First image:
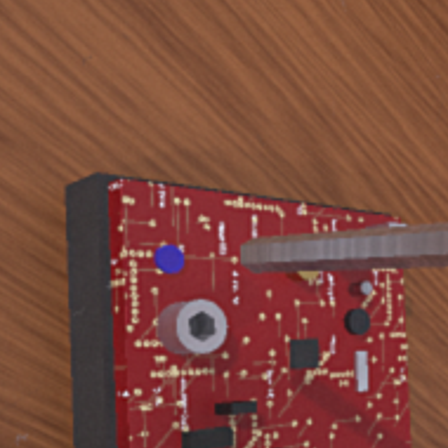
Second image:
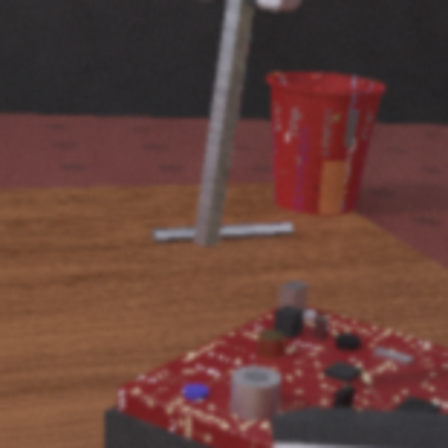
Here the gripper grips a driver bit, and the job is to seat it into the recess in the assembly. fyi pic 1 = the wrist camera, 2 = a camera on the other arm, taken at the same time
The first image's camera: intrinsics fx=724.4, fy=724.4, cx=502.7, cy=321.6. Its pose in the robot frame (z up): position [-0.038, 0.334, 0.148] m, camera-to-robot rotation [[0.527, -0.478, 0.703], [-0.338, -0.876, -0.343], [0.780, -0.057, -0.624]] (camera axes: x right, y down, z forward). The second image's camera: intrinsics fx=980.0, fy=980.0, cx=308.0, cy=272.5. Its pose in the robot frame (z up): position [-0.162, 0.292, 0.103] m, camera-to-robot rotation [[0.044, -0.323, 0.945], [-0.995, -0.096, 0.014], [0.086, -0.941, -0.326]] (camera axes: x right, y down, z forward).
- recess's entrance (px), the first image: (202, 326)
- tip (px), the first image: (252, 255)
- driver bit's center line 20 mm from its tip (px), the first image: (332, 251)
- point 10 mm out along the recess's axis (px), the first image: (229, 323)
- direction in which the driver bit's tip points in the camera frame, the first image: [-0.80, -0.02, 0.59]
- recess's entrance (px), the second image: (256, 376)
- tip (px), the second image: (206, 243)
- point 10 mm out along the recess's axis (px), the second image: (259, 334)
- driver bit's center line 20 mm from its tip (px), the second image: (219, 149)
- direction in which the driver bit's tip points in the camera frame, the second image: [-0.17, 0.93, 0.33]
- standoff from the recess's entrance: 29.5 mm
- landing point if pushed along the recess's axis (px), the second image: (198, 373)
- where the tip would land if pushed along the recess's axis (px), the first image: (164, 273)

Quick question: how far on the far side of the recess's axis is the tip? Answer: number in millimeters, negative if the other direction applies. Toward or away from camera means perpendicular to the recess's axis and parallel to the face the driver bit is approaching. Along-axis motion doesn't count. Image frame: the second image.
-0.3

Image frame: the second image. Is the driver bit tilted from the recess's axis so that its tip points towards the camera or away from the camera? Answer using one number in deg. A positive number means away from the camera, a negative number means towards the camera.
1

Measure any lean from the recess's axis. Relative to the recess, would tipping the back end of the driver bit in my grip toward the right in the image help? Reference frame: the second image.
No

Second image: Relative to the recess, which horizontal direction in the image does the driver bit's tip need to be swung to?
Right

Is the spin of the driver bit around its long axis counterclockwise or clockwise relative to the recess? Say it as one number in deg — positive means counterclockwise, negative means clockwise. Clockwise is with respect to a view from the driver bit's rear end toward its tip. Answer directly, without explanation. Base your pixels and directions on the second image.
0

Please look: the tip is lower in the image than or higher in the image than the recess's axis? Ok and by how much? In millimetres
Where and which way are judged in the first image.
11.2 mm higher

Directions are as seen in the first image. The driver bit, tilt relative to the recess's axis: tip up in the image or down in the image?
up

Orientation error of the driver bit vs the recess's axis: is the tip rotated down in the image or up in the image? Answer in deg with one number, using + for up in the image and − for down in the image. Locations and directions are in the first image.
5
